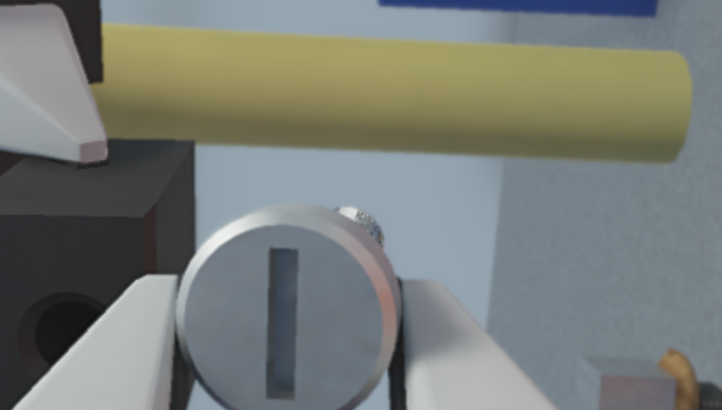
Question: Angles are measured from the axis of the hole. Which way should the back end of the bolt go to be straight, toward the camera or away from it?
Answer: Away from the camera, by 5°.
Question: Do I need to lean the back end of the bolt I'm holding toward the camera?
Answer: No.
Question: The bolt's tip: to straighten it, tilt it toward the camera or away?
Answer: Toward, by 5°.
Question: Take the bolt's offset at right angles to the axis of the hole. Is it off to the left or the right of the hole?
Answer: right
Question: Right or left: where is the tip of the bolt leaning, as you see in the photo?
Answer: right
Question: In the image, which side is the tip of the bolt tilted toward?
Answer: Right
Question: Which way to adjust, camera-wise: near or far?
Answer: Far.
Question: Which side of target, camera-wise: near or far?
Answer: Near.
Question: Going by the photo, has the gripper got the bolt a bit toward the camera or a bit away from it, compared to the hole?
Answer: A bit toward the camera, 24.1 mm.
